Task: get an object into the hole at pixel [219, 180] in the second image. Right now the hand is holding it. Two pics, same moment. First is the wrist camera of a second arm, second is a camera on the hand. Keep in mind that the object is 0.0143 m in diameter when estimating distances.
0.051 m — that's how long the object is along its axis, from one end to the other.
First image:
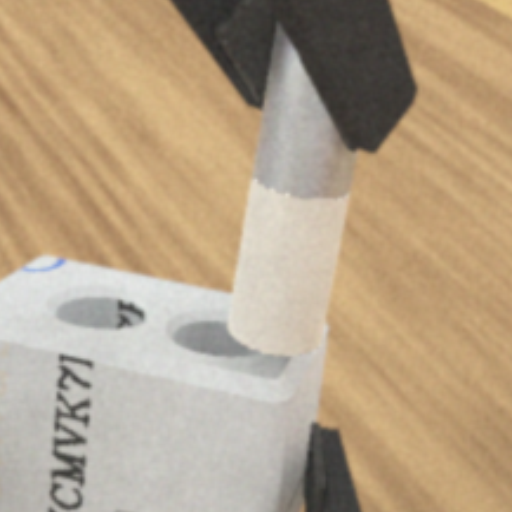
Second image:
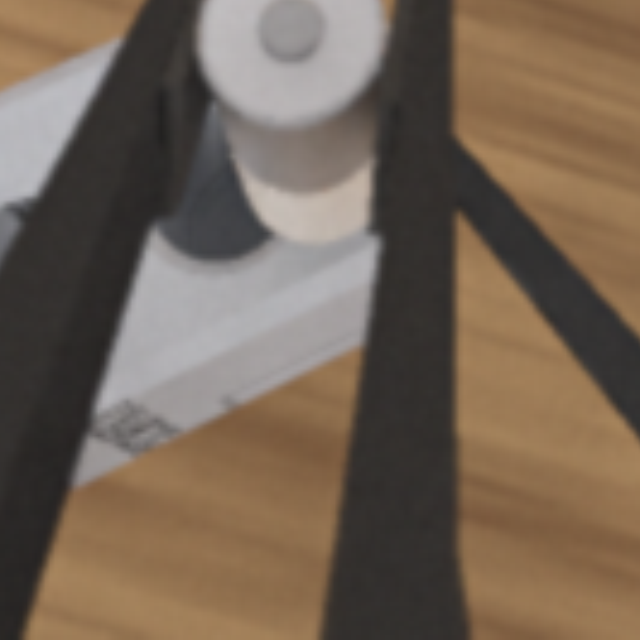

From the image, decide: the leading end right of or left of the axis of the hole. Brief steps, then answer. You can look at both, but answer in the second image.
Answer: Leading end at (318, 166), hole at (219, 180)
Gap along the axis ≈ 3.2 mm
Pushed straight in, it lands at (322, 173)
Its miss has a component of 101.6 px right
Scale that way ≈ 10.11 px/mm
Offset = 101.6 / 10.11 = 10.0 mm
Final answer: Right

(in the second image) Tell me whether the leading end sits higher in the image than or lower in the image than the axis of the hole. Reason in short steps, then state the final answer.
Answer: Leading end at (318, 166), hole at (219, 180)
Gap along the axis ≈ 3.2 mm
Pushed straight in, it lands at (322, 173)
Its miss has a component of 7.3 px up in the image
Scale that way ≈ 10.52 px/mm
Offset = 7.3 / 10.52 = 0.7 mm
Final answer: Higher

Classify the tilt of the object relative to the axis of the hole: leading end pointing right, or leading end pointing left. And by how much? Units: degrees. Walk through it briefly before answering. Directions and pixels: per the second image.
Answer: Leading end at (318, 166)
50 mm back along its center line: (292, 31)
If it were straight, that would be at (246, 26)
The difference has a component of 45.7 px right
At about 13.17 px/mm, that's 45.7 / 13.17 = 3.5 mm
Its back end leans asin(3.5 / 50) = 4° that way, so its leading end points left
Final answer: 4 degrees left

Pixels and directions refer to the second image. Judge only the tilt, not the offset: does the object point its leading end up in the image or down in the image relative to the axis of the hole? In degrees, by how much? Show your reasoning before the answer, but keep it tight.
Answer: Leading end at (318, 166)
50 mm back along its center line: (292, 31)
If it were straight, that would be at (246, 26)
The difference has a component of 4.3 px down in the image
At about 13.21 px/mm, that's 4.3 / 13.21 = 0.3 mm
Its back end leans asin(0.3 / 50) = 0° that way
Final answer: 0 degrees
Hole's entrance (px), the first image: (220, 331)
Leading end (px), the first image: (274, 334)
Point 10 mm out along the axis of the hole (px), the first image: (227, 272)
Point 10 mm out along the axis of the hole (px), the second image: (203, 158)
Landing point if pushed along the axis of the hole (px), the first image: (271, 353)

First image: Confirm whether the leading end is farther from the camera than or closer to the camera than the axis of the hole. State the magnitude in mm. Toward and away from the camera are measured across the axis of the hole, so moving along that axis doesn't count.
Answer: 5.8 mm closer

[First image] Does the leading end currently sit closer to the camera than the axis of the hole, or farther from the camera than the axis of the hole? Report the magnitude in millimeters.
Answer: 5.8 mm closer
